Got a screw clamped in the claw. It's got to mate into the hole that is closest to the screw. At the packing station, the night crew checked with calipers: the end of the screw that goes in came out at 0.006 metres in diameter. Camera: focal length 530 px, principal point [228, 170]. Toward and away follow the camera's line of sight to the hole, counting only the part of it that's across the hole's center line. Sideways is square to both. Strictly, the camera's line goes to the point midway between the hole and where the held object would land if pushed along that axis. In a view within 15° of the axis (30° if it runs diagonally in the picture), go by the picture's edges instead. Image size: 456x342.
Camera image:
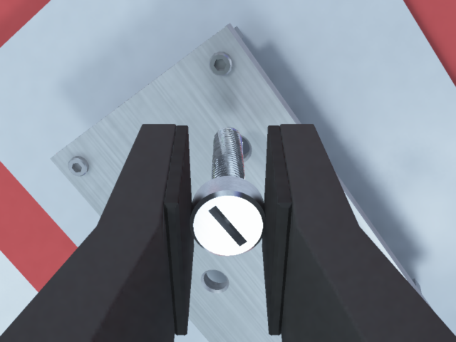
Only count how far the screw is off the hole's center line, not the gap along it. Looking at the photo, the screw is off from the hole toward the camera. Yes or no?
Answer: Yes
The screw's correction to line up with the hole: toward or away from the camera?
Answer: Away
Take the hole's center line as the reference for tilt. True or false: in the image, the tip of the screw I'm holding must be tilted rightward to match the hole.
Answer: True
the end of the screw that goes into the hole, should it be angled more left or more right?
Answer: right
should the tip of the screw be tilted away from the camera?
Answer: no
